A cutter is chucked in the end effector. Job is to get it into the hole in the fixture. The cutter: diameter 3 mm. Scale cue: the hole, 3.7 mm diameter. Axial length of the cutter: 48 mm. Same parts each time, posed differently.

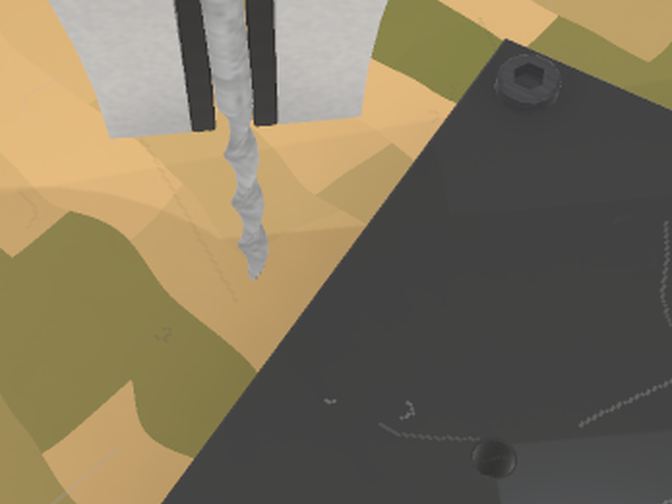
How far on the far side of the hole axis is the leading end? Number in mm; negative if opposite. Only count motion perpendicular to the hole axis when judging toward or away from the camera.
17
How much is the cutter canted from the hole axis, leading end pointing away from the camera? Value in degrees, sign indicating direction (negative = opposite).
2
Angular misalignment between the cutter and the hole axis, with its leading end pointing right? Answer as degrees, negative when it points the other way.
1
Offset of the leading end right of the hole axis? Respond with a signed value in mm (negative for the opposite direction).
-24
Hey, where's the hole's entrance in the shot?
(493, 458)

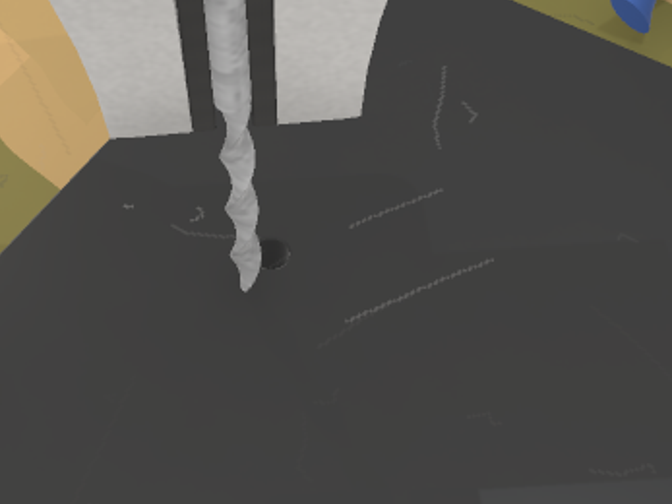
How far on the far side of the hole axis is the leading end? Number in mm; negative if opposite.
-4
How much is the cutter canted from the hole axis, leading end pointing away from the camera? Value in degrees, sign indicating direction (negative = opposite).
2
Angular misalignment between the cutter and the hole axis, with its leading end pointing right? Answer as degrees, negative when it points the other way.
2
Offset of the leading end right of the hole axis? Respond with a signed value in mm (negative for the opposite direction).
-2
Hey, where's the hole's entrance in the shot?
(270, 252)

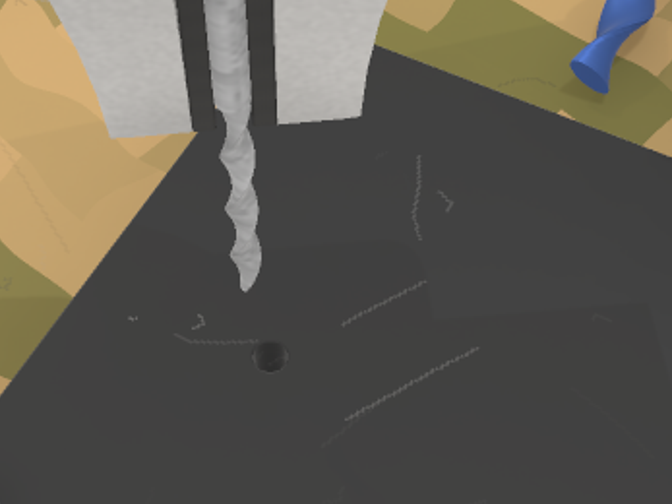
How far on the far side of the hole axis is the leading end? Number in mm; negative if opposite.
1
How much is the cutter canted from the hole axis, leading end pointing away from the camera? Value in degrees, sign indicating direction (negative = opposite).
0
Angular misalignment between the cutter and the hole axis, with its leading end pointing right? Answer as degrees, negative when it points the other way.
0
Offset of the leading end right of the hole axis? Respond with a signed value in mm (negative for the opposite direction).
-2
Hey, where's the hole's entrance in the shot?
(270, 355)

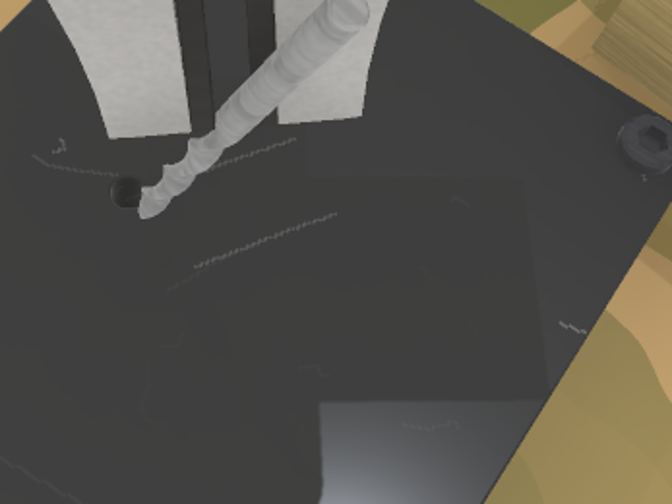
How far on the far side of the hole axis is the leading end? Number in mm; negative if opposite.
-4
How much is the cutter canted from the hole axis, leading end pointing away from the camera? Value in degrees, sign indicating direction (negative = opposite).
11
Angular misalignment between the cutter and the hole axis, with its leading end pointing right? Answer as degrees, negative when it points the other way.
-14
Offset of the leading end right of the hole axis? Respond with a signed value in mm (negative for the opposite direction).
2
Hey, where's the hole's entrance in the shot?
(128, 191)
